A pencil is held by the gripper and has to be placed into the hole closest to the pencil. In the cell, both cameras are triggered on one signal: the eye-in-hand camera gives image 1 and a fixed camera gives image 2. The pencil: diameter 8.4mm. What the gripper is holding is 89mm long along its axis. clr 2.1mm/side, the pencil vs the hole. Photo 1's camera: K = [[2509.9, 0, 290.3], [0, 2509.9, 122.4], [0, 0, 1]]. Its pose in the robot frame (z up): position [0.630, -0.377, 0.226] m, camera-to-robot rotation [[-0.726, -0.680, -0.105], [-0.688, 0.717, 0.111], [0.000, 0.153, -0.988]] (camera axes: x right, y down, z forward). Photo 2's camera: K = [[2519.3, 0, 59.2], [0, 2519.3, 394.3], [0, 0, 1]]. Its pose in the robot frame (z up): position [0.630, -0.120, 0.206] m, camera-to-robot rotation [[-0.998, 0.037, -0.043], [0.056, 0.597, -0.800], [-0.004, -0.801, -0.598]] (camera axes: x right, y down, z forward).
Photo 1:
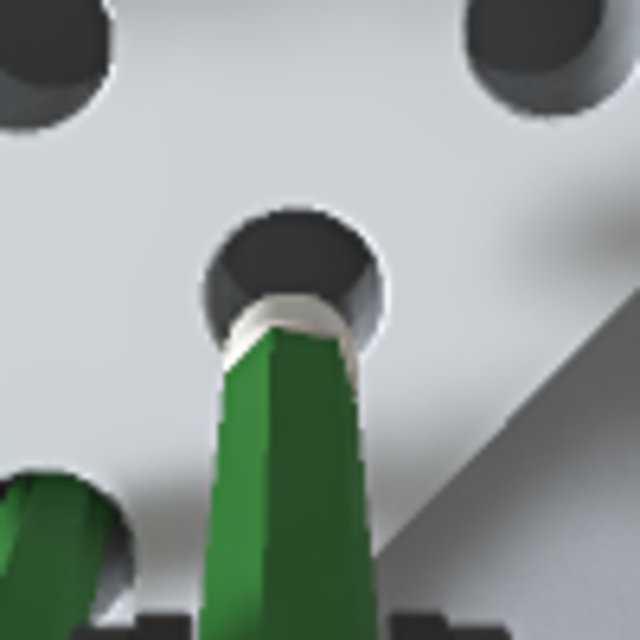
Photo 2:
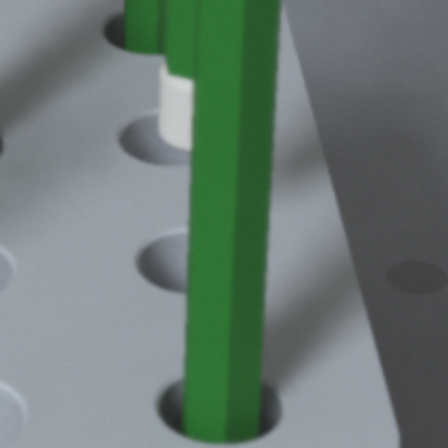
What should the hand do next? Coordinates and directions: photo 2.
It's lined up and straight, so guide it straight in.
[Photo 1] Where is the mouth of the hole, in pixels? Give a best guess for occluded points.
(296, 296)
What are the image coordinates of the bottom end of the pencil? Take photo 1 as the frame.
(290, 353)
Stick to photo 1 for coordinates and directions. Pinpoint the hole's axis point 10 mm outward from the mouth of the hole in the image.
(296, 329)
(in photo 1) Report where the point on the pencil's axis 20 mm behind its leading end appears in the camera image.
(290, 440)
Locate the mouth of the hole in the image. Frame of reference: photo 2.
(195, 260)
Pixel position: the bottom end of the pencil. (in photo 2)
(198, 138)
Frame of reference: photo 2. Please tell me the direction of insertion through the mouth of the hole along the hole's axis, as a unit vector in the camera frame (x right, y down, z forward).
[0.00, 0.80, 0.60]
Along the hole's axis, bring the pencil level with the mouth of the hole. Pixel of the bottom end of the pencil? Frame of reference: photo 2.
(194, 262)
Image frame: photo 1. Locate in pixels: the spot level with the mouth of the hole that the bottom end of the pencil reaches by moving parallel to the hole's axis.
(290, 298)
